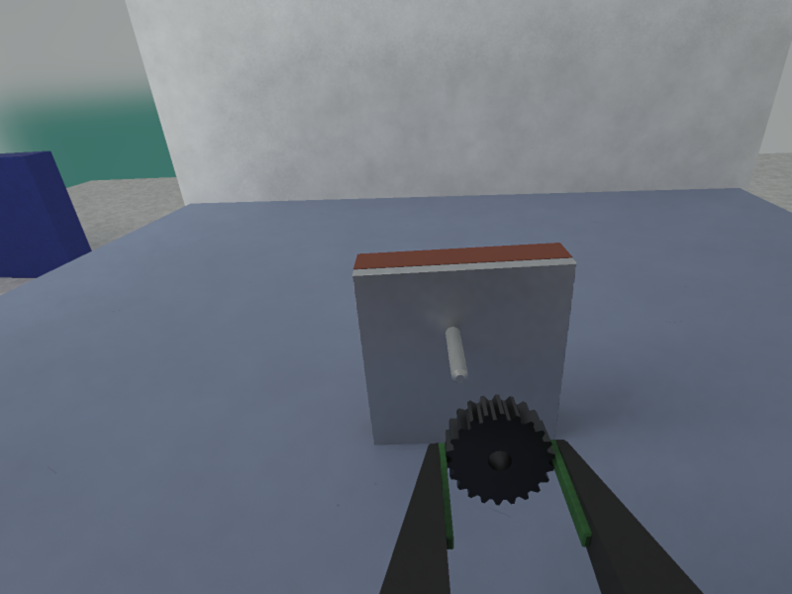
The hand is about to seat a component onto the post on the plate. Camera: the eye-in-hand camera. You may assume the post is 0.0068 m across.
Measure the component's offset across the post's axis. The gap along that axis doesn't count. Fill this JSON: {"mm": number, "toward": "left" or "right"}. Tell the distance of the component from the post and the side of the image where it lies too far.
{"mm": 8, "toward": "right"}
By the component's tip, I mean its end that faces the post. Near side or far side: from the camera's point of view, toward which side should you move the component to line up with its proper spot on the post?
Far side
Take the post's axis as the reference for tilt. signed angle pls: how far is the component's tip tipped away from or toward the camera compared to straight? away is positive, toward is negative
+10.4°
